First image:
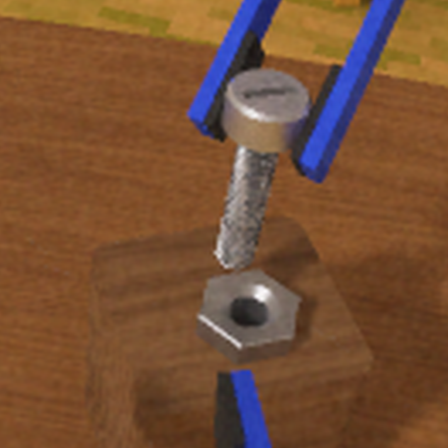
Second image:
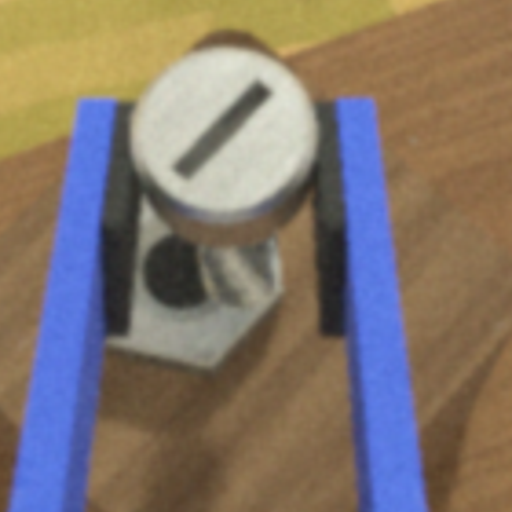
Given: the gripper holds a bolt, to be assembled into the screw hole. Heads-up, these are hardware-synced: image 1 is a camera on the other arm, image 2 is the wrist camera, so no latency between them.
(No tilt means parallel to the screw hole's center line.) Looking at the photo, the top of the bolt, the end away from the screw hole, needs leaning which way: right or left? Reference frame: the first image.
left
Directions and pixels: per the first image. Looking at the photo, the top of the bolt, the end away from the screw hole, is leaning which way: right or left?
right
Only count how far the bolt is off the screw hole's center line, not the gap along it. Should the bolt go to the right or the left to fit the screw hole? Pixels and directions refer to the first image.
It should go to the right.
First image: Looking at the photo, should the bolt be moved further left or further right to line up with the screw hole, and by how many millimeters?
Further right, 5 mm
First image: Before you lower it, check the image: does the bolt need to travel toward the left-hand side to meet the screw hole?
No
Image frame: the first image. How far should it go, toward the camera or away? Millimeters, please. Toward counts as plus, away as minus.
+5 mm
